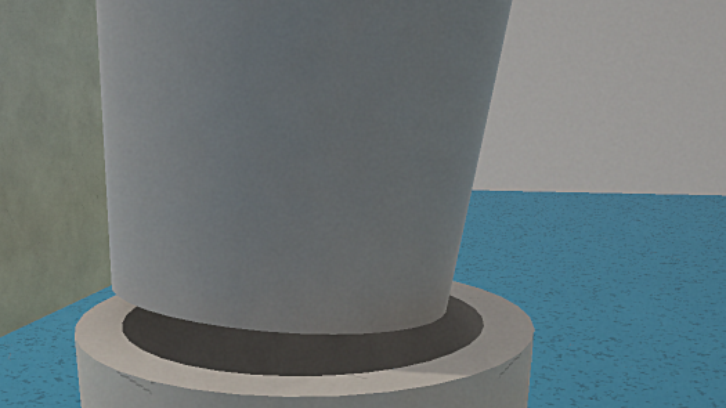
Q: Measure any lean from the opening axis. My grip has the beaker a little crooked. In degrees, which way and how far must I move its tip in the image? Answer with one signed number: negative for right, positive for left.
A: -5°

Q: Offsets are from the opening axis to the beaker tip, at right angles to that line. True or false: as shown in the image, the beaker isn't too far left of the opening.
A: False

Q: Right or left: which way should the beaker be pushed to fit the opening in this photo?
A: It should be pushed to the right.

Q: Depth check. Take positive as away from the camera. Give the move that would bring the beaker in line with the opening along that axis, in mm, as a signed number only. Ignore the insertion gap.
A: -3.8

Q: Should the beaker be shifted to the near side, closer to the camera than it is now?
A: Yes

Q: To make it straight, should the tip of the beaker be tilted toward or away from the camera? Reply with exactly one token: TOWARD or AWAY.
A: AWAY
